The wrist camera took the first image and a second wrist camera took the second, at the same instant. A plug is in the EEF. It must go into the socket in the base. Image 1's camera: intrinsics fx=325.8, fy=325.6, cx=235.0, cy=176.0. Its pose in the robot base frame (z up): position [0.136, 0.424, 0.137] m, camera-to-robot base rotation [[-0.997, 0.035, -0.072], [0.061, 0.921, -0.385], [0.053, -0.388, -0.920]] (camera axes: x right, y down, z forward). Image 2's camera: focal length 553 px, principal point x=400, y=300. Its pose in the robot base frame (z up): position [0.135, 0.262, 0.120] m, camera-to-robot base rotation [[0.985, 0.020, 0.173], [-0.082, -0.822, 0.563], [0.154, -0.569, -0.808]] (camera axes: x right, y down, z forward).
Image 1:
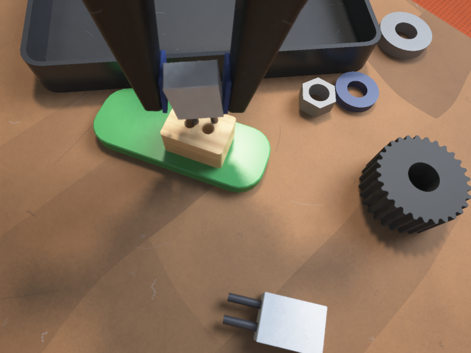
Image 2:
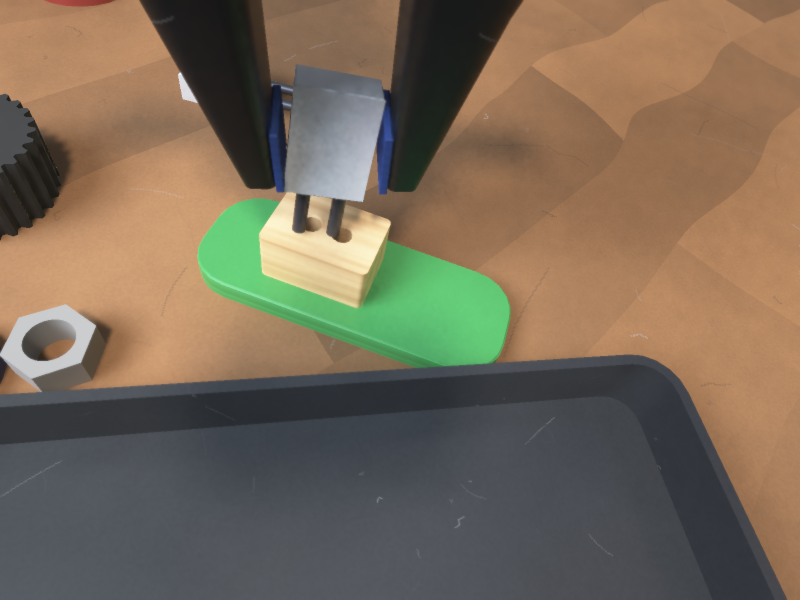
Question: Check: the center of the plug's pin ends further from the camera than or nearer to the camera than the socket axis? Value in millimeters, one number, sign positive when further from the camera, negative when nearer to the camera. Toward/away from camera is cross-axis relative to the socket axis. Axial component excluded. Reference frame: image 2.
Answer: -1.9
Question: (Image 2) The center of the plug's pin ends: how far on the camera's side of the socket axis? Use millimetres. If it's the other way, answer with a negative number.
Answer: 1.9
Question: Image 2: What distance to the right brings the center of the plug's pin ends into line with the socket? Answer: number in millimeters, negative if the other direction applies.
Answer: 2.6
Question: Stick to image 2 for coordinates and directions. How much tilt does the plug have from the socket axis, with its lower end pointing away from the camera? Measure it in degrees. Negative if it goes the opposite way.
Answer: -10.0
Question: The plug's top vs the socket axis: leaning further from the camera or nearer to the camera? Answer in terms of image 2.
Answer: further
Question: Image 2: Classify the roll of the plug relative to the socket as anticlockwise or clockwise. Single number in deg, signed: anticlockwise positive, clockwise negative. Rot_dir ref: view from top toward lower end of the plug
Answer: 22.5
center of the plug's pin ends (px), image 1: x=205, y=120
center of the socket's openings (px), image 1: x=198, y=125
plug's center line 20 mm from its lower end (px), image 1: x=198, y=98
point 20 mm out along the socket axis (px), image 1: x=195, y=95
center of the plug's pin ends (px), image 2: x=315, y=231
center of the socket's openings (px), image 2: x=327, y=228
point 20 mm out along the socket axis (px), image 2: x=331, y=164
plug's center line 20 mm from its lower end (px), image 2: x=327, y=157
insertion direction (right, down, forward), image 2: [-0.15, 0.57, 0.81]
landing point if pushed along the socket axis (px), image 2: x=315, y=233
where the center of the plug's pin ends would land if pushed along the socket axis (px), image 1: x=205, y=121
